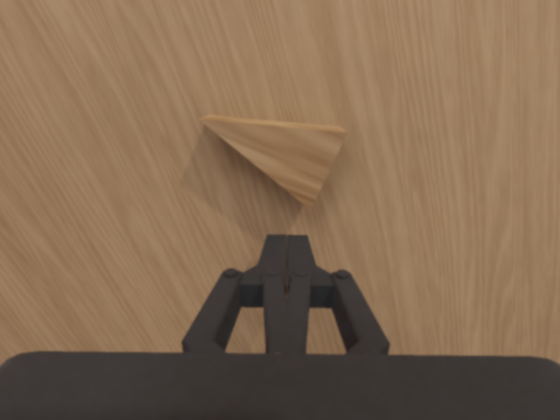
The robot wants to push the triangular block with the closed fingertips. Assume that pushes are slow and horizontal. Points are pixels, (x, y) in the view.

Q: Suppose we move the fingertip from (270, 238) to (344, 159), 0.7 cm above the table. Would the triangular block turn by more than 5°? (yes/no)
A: yes
